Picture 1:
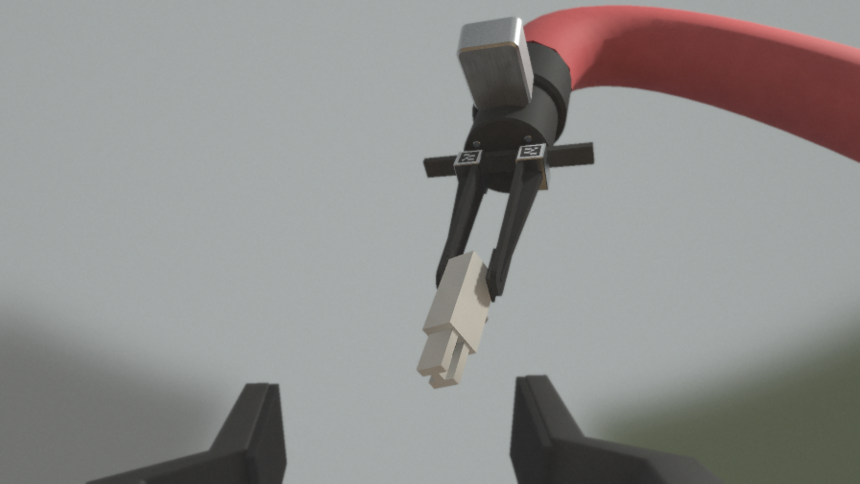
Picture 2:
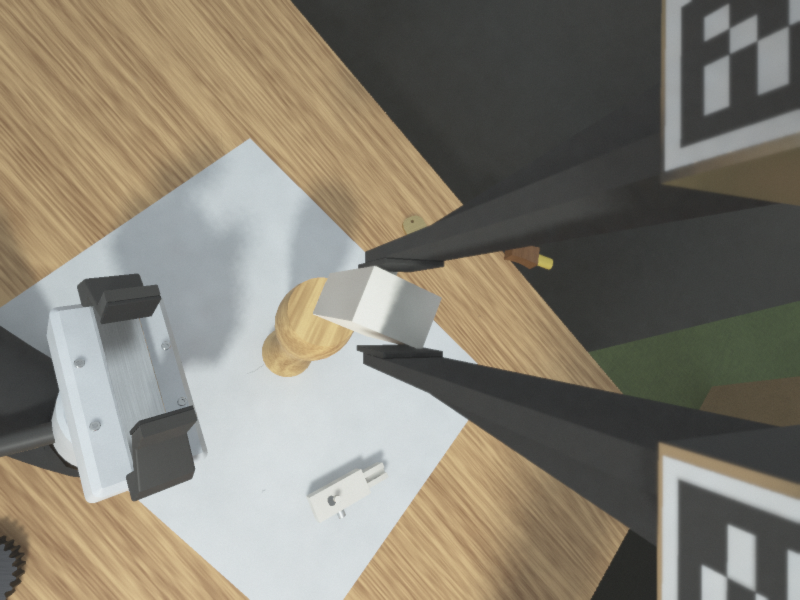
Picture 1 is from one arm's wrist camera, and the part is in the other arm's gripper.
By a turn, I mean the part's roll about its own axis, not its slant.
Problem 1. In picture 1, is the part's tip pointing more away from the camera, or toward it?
Toward
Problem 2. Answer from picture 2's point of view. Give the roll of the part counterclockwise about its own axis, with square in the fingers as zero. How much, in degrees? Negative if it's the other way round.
-21.5
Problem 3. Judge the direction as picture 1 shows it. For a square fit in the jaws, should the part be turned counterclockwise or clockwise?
Clockwise
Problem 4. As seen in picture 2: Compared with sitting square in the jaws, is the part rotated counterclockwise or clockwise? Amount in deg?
Clockwise, 21.5°
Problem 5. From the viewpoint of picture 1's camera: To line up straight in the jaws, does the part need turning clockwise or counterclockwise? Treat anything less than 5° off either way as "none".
Clockwise
